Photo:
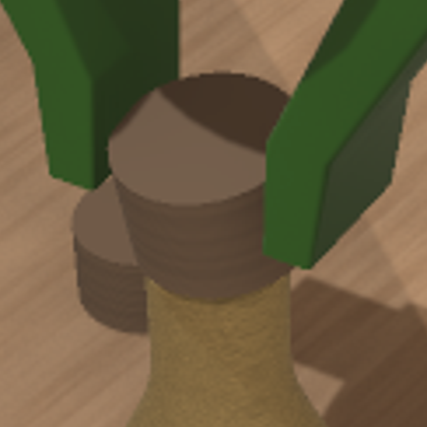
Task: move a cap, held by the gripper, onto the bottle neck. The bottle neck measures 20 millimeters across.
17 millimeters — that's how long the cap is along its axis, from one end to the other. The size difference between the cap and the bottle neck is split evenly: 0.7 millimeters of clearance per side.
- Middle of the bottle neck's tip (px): (216, 257)
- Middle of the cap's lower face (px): (226, 232)
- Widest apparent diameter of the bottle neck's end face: 145 px
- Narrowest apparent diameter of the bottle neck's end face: 96 px
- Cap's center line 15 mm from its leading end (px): (206, 147)
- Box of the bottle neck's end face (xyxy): [144, 210, 289, 306]
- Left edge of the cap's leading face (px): (133, 246)
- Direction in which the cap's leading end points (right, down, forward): [0.15, 0.62, 0.77]
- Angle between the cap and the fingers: 12°
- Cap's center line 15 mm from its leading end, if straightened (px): (222, 143)

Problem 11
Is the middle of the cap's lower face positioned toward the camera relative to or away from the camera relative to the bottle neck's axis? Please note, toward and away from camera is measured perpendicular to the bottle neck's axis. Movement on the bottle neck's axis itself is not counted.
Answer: Toward

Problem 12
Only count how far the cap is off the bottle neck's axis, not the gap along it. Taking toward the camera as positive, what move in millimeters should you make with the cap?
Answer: -5.2 mm
